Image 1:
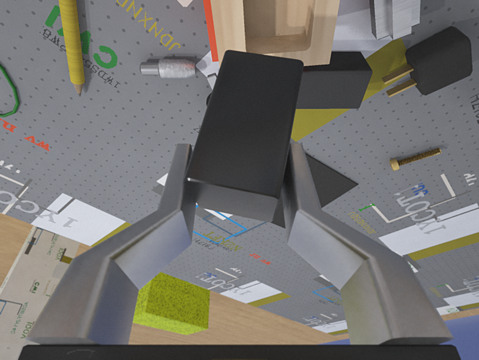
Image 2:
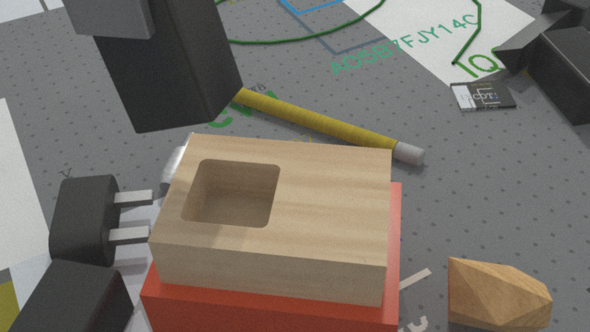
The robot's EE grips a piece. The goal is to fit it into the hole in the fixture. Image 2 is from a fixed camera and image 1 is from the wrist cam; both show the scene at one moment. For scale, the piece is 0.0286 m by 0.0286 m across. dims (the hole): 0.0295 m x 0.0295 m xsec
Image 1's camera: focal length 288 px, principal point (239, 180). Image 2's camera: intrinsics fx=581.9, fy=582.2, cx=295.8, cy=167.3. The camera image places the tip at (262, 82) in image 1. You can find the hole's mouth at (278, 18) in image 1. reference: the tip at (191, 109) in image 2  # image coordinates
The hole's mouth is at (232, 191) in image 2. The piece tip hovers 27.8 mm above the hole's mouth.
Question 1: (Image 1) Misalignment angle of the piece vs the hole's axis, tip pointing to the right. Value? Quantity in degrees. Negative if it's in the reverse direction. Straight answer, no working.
18
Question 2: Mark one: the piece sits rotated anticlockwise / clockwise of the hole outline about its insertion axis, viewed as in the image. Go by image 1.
clockwise
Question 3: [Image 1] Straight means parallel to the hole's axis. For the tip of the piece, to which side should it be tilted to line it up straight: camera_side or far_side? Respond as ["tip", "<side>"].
["tip", "far_side"]
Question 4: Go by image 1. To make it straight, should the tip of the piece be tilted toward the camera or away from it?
The tip should be tilted 15° away from the camera.
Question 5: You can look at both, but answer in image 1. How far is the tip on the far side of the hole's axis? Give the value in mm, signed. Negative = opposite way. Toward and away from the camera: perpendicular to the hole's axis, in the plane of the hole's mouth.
11
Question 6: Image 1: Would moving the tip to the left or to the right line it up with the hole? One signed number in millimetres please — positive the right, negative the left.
11
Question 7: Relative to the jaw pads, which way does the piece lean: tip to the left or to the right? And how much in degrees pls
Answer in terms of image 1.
right, 13°
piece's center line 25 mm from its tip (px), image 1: (249, 135)
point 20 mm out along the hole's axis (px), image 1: (284, 39)
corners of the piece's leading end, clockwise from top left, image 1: (225, 49), (303, 60), (292, 109), (230, 99)
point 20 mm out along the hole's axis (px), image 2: (226, 148)
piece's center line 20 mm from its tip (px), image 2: (168, 50)
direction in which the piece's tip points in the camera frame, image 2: [0.27, 0.86, 0.44]
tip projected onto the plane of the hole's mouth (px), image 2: (203, 170)
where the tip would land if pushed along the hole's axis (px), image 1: (258, 49)
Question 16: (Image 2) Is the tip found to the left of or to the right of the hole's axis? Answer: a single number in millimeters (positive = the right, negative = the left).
-9
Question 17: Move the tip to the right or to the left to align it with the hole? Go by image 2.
right
